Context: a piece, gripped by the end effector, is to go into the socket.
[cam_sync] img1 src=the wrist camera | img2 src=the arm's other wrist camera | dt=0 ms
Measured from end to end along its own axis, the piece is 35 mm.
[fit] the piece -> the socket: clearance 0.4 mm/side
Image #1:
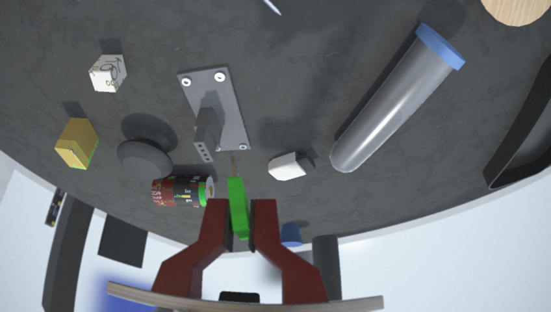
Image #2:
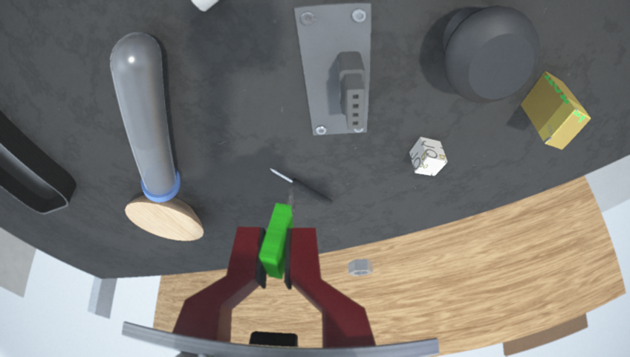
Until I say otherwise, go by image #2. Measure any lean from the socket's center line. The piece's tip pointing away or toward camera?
away
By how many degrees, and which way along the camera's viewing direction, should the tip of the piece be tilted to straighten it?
5.4° toward the camera
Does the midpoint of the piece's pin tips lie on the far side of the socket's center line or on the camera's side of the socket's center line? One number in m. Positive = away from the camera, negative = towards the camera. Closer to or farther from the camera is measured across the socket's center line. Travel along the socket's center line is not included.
0.026
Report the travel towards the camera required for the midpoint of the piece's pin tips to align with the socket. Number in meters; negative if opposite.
0.026
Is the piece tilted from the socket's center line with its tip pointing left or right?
Right
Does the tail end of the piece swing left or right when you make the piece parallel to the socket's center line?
Right
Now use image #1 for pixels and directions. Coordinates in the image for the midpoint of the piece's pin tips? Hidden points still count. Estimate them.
(234,164)
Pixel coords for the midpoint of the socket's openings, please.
(203,152)
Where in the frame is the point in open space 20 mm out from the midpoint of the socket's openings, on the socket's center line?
(198,179)
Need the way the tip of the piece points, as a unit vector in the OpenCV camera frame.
[-0.18, -0.85, 0.49]
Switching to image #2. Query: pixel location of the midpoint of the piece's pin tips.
(292,196)
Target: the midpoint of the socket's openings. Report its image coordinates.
(355,111)
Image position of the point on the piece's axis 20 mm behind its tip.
(281,235)
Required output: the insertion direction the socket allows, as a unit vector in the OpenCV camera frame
[0.00, -0.82, 0.57]
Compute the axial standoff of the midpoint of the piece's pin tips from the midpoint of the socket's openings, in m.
0.026
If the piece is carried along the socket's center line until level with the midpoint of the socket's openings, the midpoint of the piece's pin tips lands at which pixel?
(294,151)
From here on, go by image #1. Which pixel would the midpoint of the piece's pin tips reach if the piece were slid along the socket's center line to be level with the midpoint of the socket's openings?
(239,124)
